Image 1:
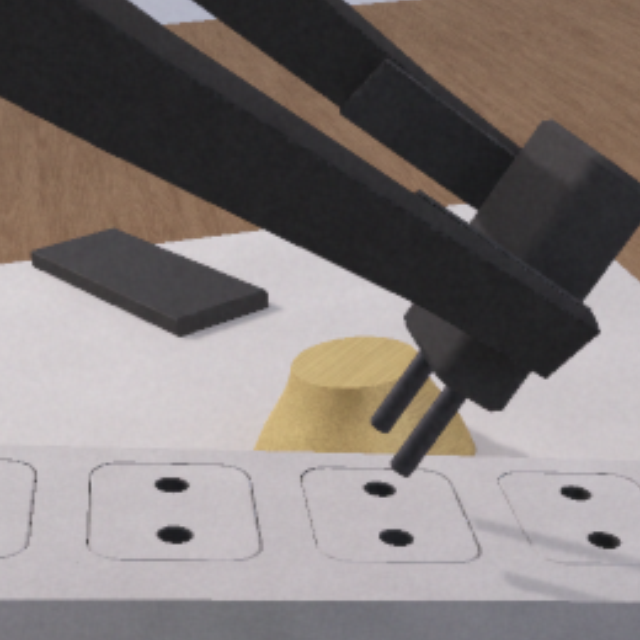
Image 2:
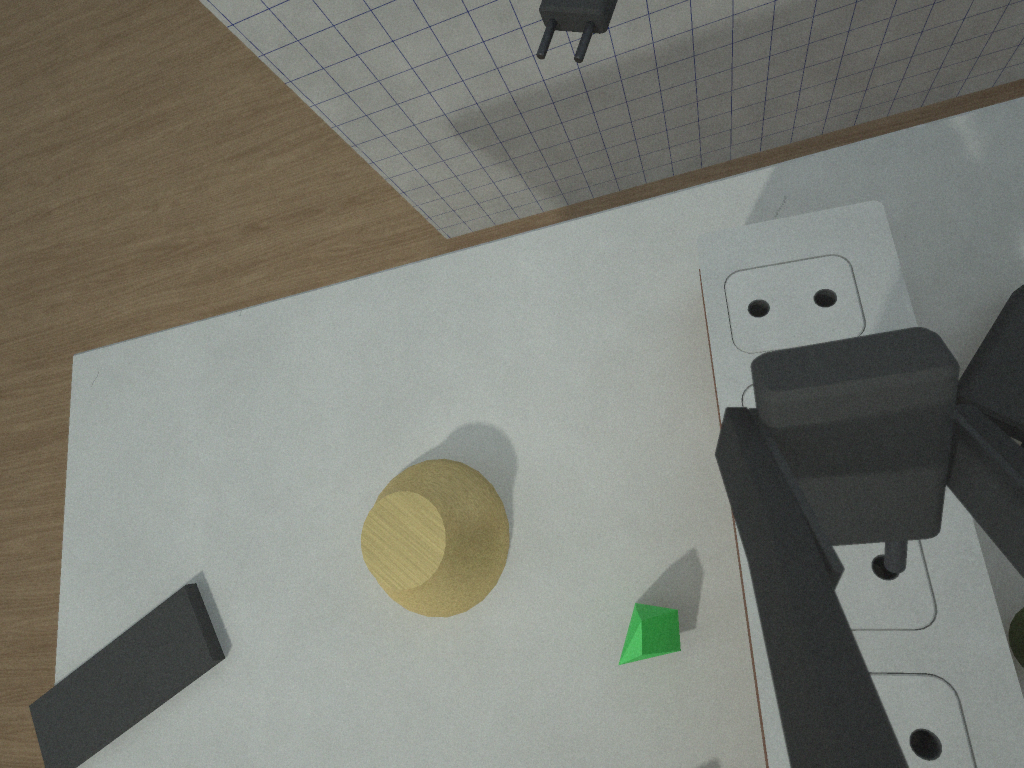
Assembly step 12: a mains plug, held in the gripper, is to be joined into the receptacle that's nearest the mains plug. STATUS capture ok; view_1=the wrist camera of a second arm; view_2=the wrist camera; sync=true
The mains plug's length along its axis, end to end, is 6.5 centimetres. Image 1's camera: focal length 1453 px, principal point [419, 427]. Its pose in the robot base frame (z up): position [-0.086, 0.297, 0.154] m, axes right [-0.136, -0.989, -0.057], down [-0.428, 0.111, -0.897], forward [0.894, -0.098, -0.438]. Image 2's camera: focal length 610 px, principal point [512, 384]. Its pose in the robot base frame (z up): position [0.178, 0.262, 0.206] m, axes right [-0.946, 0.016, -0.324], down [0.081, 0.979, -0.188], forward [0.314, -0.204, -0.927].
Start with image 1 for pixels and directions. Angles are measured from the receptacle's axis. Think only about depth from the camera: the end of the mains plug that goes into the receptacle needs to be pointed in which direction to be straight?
Away from the camera
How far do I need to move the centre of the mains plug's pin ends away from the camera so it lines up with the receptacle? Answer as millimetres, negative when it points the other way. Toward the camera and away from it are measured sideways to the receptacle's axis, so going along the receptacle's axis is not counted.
0
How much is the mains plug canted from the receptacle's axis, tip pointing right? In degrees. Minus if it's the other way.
-28
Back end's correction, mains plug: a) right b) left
b
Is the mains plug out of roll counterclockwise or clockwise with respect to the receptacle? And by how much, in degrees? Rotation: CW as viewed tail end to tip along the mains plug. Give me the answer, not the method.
Counterclockwise, 2 degrees
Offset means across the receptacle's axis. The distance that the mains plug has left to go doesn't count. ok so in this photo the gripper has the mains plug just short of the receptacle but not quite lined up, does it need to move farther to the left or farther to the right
farther to the right
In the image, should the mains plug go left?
No
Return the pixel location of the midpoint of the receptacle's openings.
[387, 512]
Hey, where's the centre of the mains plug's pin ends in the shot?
[387, 449]
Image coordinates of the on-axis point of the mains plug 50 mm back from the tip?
[550, 224]
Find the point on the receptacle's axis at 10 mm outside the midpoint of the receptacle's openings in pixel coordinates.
[393, 464]
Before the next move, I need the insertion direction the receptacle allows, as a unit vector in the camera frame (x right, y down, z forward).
[-0.12, 0.91, 0.41]
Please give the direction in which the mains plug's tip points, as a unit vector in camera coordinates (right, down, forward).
[-0.57, 0.79, 0.22]
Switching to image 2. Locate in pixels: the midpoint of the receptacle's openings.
[844, 568]
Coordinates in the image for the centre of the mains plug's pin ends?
[850, 569]
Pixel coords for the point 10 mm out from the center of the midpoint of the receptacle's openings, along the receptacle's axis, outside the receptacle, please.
[850, 564]
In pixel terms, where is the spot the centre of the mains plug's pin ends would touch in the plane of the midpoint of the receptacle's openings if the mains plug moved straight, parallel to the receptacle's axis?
[842, 573]
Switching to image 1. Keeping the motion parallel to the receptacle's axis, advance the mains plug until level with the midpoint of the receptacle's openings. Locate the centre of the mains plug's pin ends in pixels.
[380, 510]
